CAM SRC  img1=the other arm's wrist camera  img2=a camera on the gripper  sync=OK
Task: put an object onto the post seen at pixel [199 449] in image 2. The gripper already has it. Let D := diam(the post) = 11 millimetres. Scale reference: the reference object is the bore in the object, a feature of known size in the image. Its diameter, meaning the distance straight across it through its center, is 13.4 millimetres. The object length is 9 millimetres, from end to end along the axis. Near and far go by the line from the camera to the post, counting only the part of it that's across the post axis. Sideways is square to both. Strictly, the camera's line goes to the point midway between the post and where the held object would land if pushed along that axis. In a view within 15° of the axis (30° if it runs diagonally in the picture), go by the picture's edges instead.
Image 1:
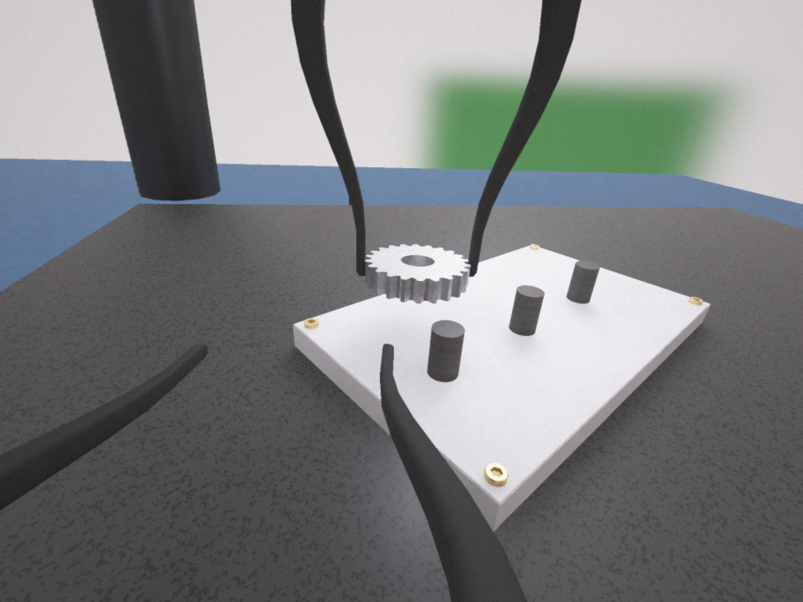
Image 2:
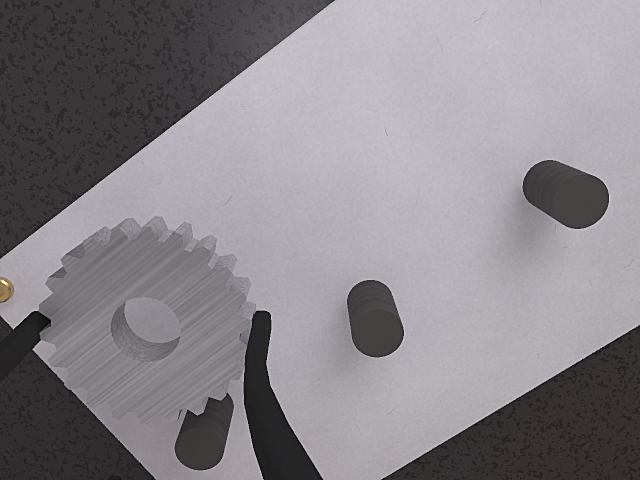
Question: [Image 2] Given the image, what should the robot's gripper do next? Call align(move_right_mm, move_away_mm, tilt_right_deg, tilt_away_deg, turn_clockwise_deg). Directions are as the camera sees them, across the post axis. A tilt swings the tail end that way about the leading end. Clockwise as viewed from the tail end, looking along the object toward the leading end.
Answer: align(19.4, 28.2, 1, 2, 0)
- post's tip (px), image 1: (448, 328)
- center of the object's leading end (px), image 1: (416, 281)
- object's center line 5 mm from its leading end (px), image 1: (417, 269)
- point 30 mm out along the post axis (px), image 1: (459, 241)
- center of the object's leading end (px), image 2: (157, 313)
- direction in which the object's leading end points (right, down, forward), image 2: [0.00, -0.26, 0.97]
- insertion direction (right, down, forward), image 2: [0.00, -0.29, 0.96]
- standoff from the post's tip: 0.001 m
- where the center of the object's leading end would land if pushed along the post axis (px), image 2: (158, 310)
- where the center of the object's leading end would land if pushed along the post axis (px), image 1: (416, 284)
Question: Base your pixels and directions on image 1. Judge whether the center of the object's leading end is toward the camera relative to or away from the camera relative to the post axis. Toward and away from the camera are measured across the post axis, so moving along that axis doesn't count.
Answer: away
